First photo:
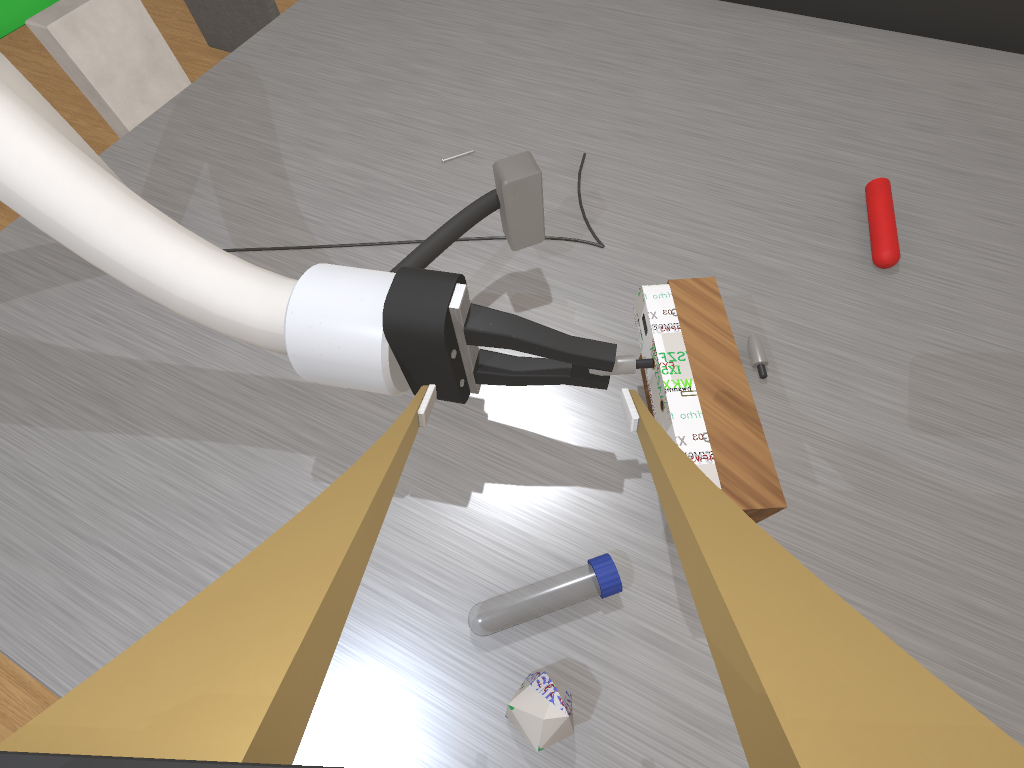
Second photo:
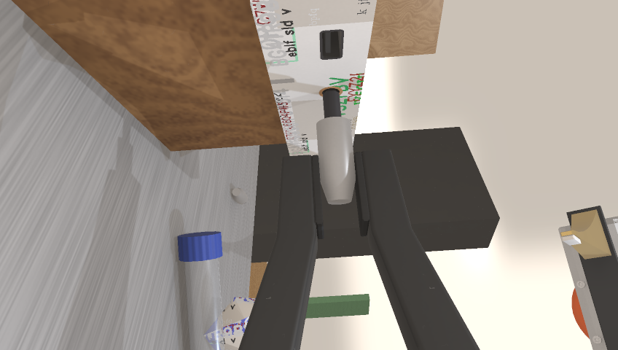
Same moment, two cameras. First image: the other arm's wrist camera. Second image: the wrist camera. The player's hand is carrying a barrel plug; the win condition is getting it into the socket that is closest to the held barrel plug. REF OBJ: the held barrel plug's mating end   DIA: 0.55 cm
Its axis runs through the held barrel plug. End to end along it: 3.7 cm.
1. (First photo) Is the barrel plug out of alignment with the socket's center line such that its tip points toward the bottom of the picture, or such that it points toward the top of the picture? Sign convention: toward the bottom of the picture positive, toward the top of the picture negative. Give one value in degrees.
0
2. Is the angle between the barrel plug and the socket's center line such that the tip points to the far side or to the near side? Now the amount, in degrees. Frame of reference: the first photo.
0°
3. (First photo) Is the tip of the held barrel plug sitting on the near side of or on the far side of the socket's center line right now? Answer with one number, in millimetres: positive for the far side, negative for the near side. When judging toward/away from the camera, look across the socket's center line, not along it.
0.0
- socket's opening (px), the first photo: [653, 363]
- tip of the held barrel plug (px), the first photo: [652, 363]
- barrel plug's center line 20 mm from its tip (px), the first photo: [618, 365]
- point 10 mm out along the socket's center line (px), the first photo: [635, 364]
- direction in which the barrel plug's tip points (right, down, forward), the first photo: [1.00, -0.06, -0.01]
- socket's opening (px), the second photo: [330, 92]
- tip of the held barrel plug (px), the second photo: [330, 92]
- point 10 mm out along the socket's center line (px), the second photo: [333, 120]
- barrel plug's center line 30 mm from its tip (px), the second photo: [338, 180]
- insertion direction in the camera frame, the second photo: [-0.06, -0.96, 0.28]
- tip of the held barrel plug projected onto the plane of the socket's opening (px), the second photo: [330, 92]
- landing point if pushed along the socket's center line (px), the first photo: [653, 363]
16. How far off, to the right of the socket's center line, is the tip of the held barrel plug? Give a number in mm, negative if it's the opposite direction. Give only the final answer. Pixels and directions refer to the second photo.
0.0
